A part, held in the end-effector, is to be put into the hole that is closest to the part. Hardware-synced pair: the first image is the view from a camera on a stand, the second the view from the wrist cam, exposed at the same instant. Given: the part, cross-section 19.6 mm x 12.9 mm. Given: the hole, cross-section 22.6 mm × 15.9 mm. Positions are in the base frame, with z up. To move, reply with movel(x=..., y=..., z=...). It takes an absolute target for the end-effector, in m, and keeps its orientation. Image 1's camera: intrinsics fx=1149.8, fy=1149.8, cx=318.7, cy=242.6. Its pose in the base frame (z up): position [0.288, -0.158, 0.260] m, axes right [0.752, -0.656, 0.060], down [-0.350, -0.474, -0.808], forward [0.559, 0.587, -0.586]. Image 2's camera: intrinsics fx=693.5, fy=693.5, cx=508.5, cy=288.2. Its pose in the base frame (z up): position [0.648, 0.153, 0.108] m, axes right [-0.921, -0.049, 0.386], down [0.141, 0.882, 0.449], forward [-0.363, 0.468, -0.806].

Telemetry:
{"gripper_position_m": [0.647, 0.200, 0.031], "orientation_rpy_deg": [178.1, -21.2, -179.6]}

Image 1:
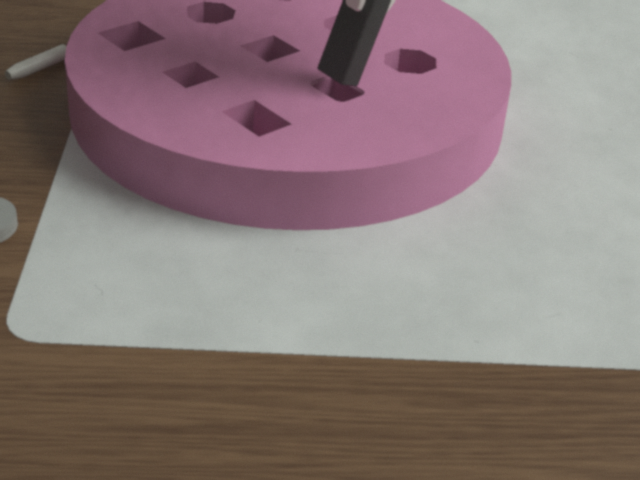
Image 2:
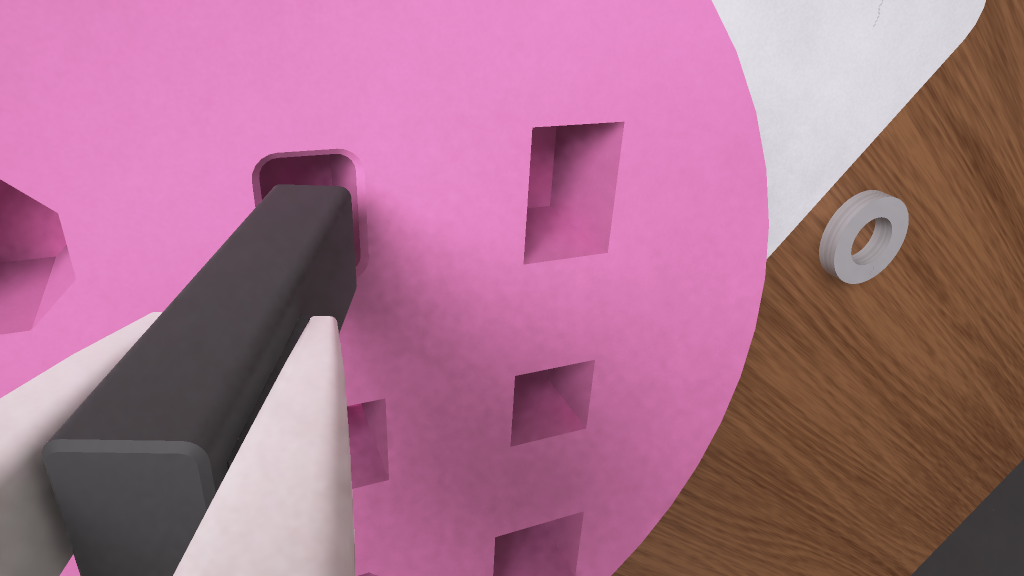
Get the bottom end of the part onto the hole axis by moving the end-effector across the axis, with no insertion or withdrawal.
movel(x=0.647, y=0.199, z=0.031)
